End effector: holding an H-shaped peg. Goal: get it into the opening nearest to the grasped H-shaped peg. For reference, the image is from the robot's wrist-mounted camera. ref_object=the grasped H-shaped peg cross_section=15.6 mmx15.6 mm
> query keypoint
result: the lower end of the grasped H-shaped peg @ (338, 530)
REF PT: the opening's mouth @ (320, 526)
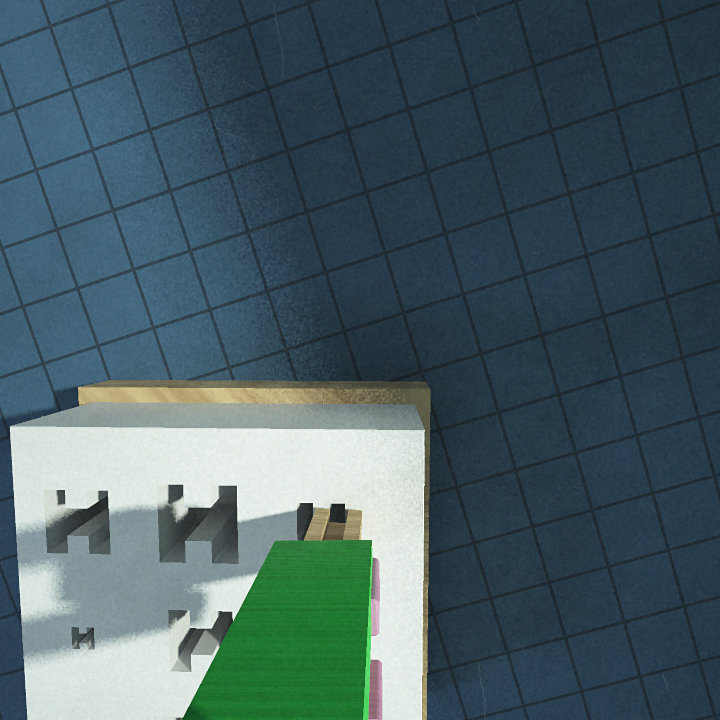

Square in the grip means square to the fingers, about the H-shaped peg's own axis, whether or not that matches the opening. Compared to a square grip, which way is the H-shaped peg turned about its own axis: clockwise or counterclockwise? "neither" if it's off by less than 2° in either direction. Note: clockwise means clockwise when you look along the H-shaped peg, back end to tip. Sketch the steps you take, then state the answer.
Across its tip, its midline runs from (317, 529) to (359, 532)
Square in the fingers, that would run from (317, 531) to (359, 530)
So it's rolled about 4° clockwise
Final answer: clockwise
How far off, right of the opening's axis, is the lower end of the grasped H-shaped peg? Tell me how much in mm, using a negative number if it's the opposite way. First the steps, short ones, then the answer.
Tip at (338, 530), opening at (320, 526)
Gap along the axis ≈ 1.7 mm
Pushed straight in, it lands at (339, 528)
Its miss has a component of 18.1 px right
Scale that way ≈ 2.93 px/mm
Offset = 18.1 / 2.93 = 6.2 mm
Final answer: +6.2
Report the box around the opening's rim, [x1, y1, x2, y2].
[296, 502, 344, 550]
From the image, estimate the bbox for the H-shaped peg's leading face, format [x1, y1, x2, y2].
[317, 509, 360, 552]
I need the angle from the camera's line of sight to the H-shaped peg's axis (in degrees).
22°
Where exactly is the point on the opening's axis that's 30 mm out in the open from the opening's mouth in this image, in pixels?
(307, 571)
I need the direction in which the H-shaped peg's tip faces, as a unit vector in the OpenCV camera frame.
[0.04, -0.05, 1.00]
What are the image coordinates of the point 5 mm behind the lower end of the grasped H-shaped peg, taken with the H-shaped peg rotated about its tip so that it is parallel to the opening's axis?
(337, 537)
